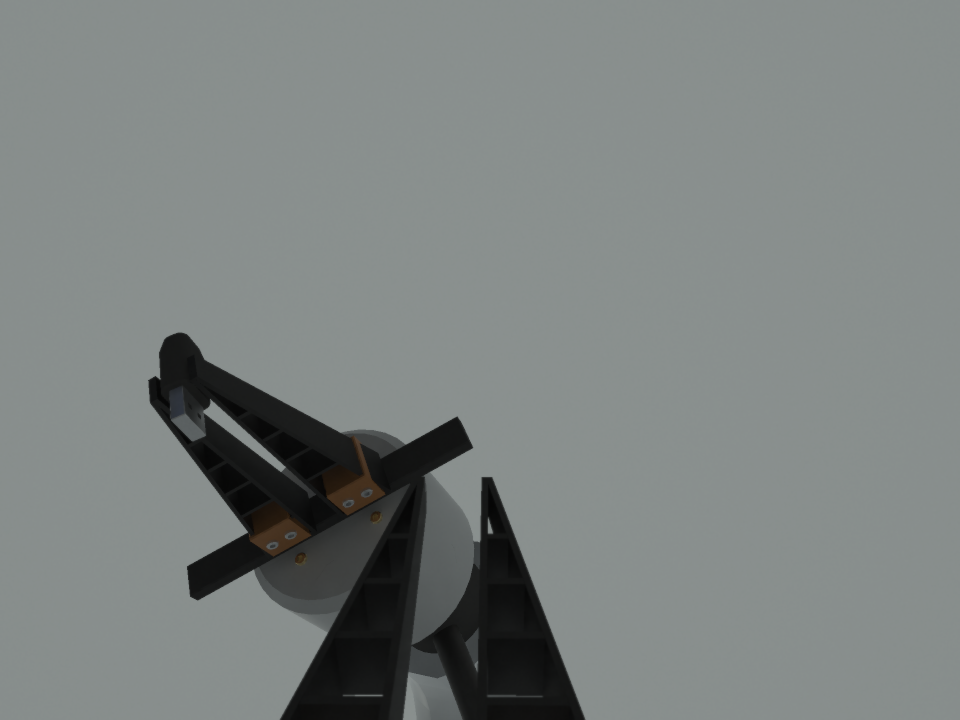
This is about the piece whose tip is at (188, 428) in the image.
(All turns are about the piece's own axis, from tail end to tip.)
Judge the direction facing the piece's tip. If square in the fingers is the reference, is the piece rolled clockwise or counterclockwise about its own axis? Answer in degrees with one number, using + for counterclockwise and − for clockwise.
-7
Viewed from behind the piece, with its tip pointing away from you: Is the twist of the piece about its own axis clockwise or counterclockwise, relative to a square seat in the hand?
Counterclockwise
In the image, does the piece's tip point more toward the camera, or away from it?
Toward
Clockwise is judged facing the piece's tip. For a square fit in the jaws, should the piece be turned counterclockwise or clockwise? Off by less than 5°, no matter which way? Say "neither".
Counterclockwise
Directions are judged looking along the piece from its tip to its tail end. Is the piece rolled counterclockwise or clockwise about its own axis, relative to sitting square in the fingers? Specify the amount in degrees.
7° clockwise
